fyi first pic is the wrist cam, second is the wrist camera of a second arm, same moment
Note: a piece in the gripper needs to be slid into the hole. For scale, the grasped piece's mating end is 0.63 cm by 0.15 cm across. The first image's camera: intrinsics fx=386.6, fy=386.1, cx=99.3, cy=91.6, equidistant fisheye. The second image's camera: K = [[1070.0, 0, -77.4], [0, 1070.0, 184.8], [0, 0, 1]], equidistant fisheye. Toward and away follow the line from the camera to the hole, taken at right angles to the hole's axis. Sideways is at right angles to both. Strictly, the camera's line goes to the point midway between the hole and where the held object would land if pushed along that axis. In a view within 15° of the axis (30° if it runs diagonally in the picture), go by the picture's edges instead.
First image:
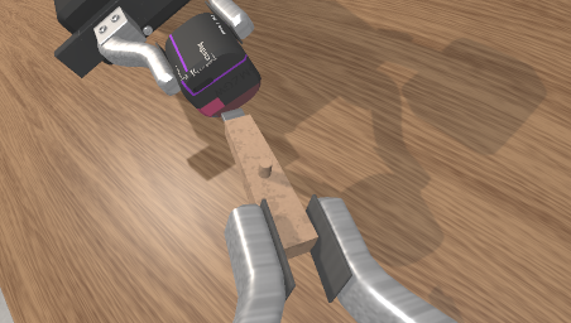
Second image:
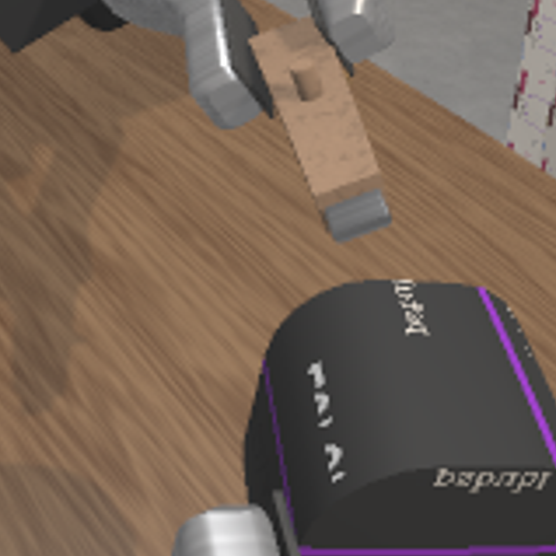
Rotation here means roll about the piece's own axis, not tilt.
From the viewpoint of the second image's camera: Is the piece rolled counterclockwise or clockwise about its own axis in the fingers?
clockwise
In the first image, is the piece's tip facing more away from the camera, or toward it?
away
